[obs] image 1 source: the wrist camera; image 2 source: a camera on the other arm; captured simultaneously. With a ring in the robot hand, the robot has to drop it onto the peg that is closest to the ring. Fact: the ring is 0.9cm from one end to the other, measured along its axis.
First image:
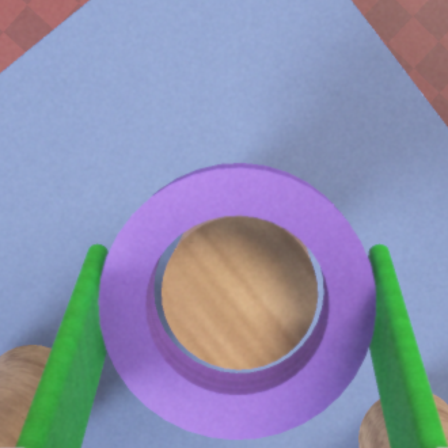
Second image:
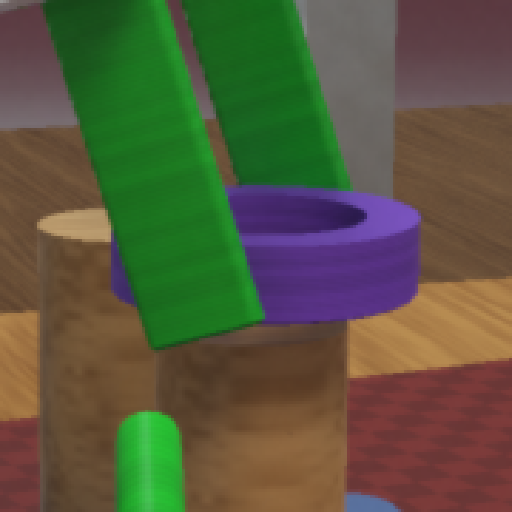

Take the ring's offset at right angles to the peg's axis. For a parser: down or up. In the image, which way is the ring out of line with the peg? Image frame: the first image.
up
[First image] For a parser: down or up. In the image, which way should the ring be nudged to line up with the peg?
down
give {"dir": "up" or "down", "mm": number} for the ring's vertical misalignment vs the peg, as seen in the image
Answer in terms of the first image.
{"dir": "up", "mm": 1.5}
